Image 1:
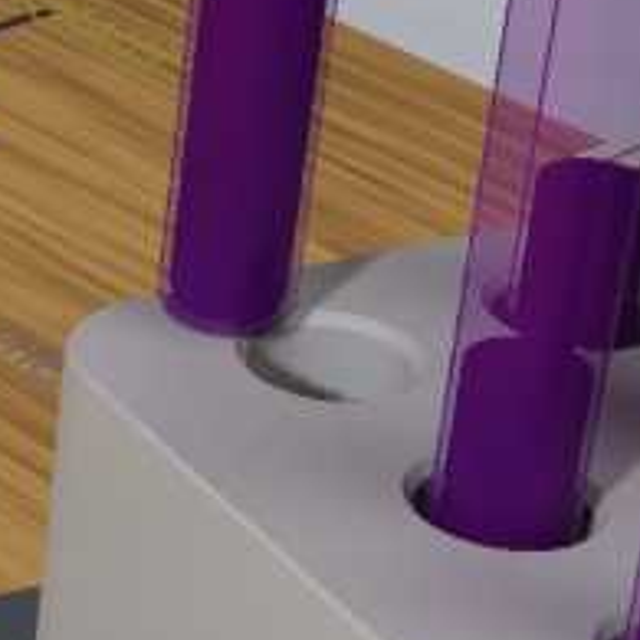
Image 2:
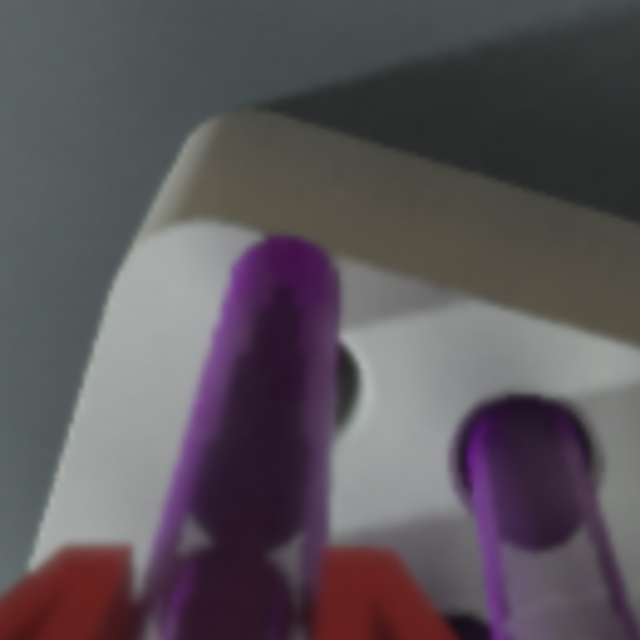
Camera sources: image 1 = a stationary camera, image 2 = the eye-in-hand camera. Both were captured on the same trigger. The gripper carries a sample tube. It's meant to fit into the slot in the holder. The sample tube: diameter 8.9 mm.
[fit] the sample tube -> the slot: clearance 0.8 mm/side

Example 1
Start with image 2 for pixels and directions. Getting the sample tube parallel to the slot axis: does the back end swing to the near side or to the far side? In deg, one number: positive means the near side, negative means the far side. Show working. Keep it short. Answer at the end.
Leading end at [285, 288]
50 mm back along its center line: [244, 528]
If it were straight, that would be at [244, 528]
The difference has a component of 0.0 px to the far side
At about 18.5 px/mm, that's 0.0 / 18.5 = 0.0 mm
Its back end leans asin(0.0 / 50) = 0° that way
So: 0
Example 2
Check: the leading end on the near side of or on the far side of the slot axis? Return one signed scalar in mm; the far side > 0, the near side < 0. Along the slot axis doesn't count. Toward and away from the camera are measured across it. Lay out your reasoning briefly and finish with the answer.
Image 2: leading end at [285, 288], slot at [295, 391]
Image 1: leading end at [225, 308], slot at [331, 355]
Let g be the gap along the axis, d the offset away from image 2's camera, and s the offset to the right in image 2
s ≈ -1.9 mm
In image 2 it looks -7.6 mm out along the axis: 0.3 g + 0.95 d + 0.02 s = -7.6
In image 1 it looks 2.1 mm out along the axis: 0.89 g - 0.33 d + 0.33 s = 2.1
Solving: g = 0.1 mm, d = -8.0 mm
So: -8.0
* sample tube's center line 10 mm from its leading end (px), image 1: [243, 165]
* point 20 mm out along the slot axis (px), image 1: [373, 59]
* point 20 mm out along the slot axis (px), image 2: [284, 480]
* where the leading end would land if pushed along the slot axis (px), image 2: [285, 287]
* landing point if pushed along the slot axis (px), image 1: [225, 310]
